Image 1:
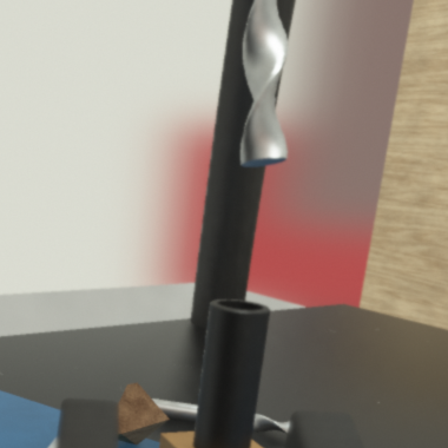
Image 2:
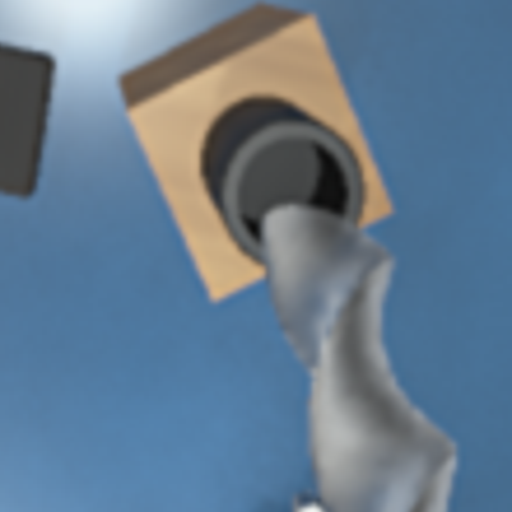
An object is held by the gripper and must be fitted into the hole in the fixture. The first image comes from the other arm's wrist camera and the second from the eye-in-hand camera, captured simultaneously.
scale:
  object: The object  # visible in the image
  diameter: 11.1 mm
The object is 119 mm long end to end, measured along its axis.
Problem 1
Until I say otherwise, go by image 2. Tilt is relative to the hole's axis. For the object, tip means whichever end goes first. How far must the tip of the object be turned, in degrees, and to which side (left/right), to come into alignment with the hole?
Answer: 4 degrees, right
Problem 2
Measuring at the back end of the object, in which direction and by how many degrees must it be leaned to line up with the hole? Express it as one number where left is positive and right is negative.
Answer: +4°
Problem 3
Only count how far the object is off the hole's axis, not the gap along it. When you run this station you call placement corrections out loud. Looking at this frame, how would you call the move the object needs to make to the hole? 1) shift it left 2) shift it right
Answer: 2
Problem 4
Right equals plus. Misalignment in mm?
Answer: -1.0 mm
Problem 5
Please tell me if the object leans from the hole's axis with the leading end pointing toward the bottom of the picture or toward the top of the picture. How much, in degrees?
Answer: 23° up
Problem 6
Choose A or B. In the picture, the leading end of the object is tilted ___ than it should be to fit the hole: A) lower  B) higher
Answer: B
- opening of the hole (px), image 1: (240, 305)
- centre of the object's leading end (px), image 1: (263, 162)
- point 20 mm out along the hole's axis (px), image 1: (250, 228)
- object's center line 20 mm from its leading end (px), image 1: (264, 86)
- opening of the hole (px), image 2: (292, 196)
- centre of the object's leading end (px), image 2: (320, 238)
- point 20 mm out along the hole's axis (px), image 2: (312, 218)
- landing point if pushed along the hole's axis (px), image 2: (283, 195)
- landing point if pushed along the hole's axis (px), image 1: (244, 305)
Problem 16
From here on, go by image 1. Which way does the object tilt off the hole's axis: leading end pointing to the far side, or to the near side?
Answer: near side
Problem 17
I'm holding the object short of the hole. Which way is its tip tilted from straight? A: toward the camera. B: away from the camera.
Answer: A
